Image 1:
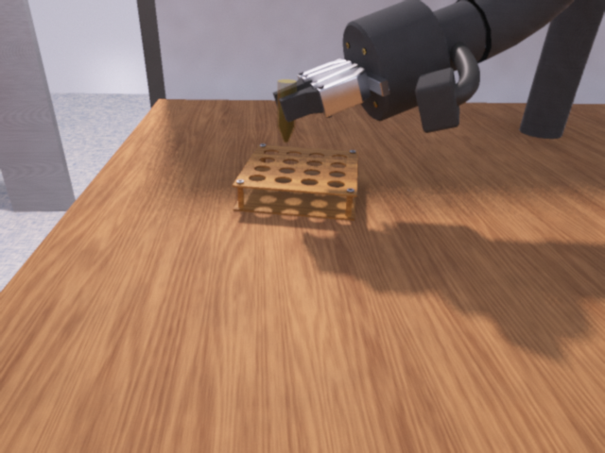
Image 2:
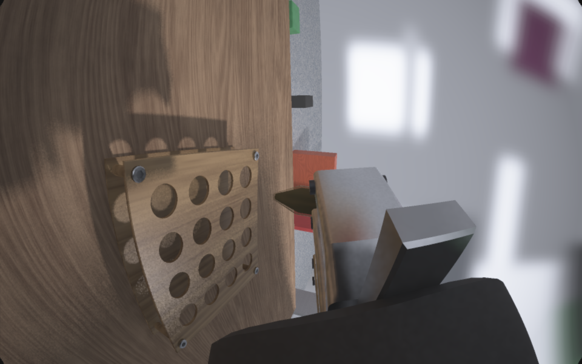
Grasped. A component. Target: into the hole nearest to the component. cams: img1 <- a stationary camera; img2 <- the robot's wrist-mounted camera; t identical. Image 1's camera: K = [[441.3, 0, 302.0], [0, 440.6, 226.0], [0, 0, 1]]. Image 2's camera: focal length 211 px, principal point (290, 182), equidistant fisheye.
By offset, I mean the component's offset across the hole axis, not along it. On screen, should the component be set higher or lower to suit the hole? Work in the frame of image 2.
higher
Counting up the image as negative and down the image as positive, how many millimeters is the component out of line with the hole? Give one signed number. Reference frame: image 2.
+3.3 mm
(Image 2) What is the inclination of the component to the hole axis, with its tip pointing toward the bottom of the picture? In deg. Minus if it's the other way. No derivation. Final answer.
0
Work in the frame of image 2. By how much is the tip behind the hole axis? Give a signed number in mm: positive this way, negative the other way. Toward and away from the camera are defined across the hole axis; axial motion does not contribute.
-0.7
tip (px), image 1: (286, 142)
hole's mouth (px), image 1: (283, 179)
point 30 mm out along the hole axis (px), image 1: (283, 145)
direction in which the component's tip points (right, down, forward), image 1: [-0.03, 0.88, 0.48]
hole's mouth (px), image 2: (225, 182)
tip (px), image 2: (274, 196)
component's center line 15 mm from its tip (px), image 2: (302, 200)
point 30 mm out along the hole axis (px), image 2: (272, 189)
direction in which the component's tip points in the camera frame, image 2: [-0.94, -0.11, 0.33]
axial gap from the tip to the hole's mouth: 32.1 mm
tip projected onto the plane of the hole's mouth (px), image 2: (224, 188)
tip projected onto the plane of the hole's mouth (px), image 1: (285, 178)
